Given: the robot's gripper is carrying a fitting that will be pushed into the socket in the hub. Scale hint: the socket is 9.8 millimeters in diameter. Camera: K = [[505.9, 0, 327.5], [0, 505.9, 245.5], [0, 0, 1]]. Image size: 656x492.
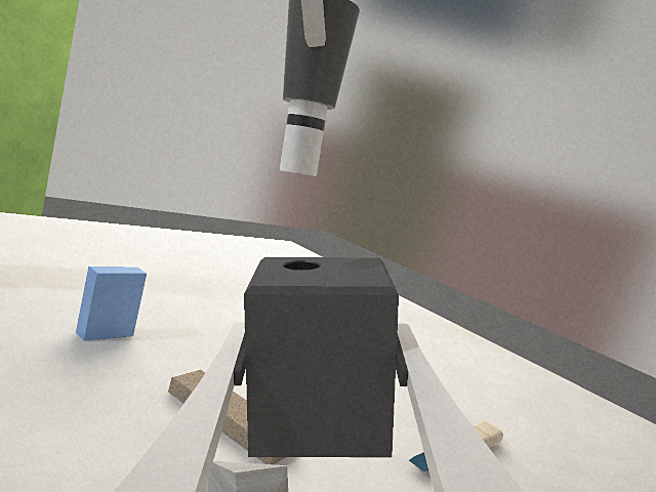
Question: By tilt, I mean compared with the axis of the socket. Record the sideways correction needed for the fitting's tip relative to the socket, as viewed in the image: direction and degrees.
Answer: Right, 9.2°
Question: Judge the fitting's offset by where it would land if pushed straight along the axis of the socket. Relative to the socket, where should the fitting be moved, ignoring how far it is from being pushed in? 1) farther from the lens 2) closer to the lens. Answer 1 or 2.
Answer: 1
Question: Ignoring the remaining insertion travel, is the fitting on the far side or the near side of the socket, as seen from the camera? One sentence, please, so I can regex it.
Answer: It is on the near side.
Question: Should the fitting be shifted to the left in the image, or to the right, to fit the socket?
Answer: It should be shifted to the right.
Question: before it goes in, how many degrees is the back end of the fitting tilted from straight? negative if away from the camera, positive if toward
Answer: -4.4°
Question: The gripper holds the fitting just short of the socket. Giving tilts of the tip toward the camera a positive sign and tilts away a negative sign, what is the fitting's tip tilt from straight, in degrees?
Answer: +4.4°
